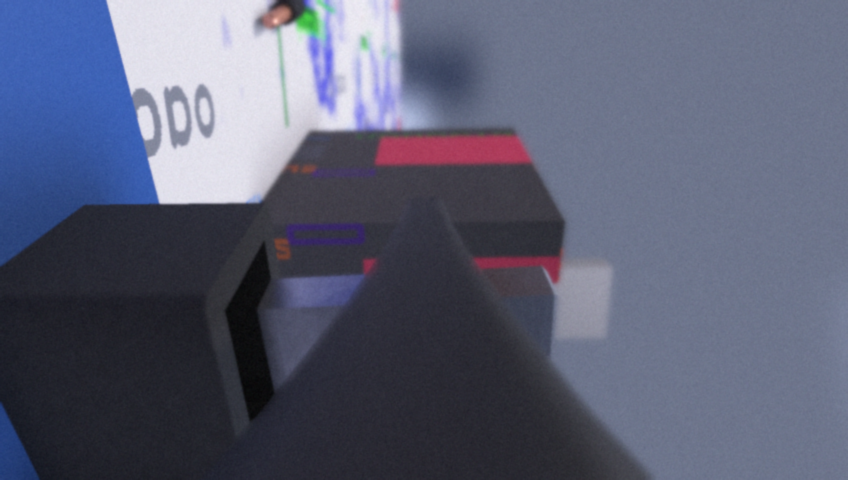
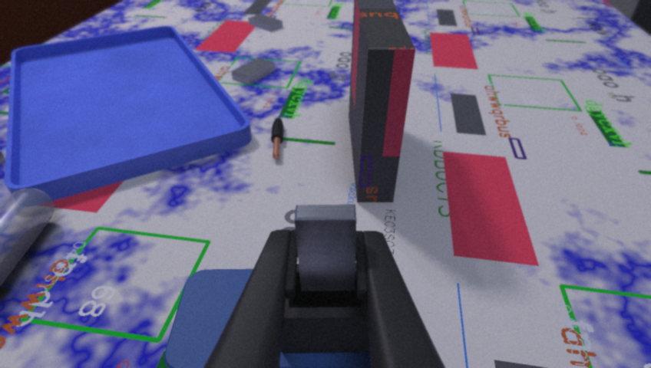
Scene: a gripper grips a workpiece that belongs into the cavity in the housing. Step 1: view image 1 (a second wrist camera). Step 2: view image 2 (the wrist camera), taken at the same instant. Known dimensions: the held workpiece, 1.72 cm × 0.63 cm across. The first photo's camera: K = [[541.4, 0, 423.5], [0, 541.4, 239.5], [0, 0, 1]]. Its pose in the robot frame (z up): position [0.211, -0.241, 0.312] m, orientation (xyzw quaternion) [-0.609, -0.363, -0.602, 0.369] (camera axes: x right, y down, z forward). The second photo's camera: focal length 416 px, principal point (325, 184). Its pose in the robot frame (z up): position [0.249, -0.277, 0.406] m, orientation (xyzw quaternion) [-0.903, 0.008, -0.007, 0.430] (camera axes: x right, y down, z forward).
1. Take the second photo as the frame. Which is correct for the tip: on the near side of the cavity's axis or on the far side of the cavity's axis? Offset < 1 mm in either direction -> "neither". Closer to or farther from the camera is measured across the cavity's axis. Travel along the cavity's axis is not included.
Far side
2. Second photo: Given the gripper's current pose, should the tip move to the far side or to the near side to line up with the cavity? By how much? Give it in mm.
Near side, 1.5 mm
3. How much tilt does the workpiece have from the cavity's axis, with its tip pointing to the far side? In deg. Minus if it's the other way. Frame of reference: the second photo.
-1.1
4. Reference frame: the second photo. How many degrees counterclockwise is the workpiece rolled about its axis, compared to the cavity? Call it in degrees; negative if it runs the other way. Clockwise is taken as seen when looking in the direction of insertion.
-1.8
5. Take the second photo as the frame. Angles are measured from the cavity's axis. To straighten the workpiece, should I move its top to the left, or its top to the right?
Top to the right
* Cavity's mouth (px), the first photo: (264, 364)
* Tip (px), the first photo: (272, 356)
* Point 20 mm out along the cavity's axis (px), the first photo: (439, 362)
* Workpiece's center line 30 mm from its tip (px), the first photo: (528, 343)
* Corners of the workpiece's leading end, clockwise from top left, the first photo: (265, 286), (287, 394), (278, 424), (254, 311)
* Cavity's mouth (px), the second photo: (327, 288)
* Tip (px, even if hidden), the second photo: (328, 284)
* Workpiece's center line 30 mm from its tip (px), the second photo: (325, 216)
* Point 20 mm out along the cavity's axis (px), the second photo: (328, 247)
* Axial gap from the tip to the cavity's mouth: 0.5 mm
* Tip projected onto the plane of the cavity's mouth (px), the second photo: (328, 284)
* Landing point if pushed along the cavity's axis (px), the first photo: (268, 356)
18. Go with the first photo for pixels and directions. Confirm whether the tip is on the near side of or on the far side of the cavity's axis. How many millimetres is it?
Far side, 1.2 mm
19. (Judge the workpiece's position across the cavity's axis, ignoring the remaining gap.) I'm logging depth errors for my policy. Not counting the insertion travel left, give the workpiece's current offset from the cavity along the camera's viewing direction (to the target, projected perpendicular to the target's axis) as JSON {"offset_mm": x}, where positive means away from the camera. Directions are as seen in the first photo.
{"offset_mm": 1.2}
